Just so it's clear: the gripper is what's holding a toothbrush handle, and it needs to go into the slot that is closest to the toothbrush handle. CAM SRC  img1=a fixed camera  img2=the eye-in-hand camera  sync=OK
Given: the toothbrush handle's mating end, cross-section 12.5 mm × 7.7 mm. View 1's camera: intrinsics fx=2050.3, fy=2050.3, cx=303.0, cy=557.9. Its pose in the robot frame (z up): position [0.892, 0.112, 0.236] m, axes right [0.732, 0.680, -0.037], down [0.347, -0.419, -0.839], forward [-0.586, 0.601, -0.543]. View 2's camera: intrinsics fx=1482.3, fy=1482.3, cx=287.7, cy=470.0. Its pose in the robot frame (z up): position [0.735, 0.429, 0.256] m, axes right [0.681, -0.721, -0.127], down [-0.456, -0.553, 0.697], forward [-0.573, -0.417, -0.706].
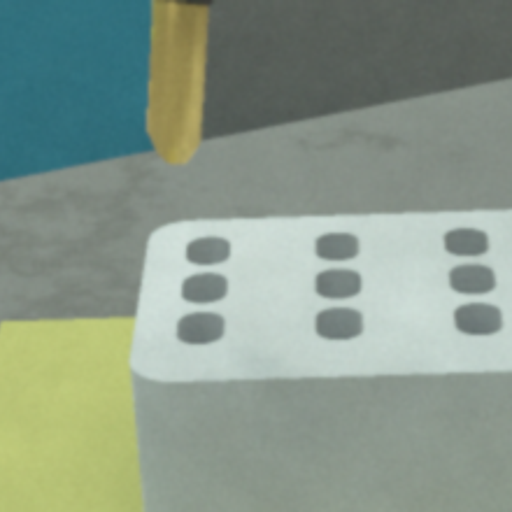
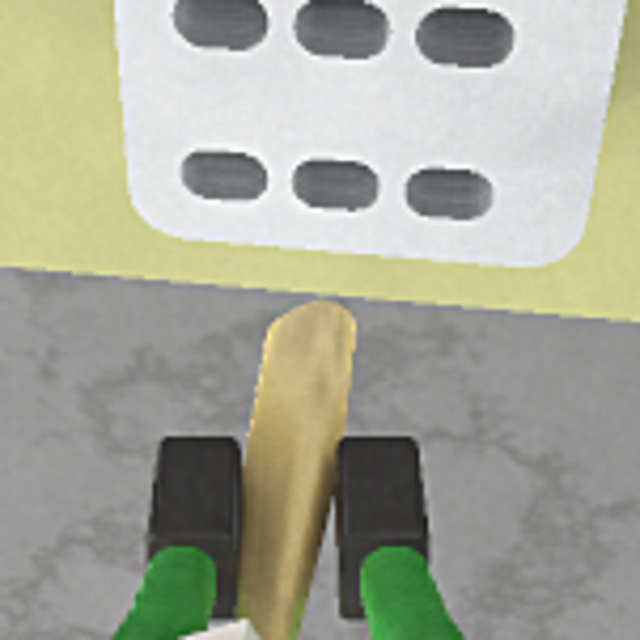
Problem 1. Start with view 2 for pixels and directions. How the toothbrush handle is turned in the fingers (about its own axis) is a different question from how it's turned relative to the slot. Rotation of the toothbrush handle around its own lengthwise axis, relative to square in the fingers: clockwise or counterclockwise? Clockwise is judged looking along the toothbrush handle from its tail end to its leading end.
Counterclockwise

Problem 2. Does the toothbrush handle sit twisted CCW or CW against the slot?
It sits twisted 27° CCW.

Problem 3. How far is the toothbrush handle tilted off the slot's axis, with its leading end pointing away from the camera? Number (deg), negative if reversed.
7

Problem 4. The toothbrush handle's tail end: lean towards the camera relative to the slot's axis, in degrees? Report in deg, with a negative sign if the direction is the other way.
7

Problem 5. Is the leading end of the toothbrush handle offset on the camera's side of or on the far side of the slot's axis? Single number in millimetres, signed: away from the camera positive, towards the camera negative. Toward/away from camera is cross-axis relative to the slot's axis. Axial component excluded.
4

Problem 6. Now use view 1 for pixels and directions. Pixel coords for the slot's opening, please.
(204, 287)

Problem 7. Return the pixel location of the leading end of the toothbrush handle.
(172, 156)

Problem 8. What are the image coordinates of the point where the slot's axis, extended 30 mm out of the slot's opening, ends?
(194, 137)

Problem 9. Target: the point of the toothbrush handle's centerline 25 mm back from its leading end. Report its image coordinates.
(179, 23)

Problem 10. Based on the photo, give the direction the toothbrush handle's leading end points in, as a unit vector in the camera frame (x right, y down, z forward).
[-0.08, 0.82, 0.57]

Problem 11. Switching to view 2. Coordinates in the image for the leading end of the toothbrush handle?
(313, 317)

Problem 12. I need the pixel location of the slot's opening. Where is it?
(335, 185)

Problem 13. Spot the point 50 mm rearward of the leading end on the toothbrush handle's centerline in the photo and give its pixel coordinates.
(278, 552)

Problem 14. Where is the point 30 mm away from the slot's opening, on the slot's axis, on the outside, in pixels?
(312, 309)

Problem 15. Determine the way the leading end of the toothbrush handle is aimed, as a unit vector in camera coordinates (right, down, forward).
[0.09, -0.61, 0.79]

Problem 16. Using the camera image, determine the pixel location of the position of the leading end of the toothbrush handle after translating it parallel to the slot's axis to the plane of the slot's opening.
(333, 208)

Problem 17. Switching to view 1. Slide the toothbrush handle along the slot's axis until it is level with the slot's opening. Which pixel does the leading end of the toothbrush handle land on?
(183, 288)

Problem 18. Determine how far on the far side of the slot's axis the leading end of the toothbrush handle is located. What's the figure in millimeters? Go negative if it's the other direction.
1
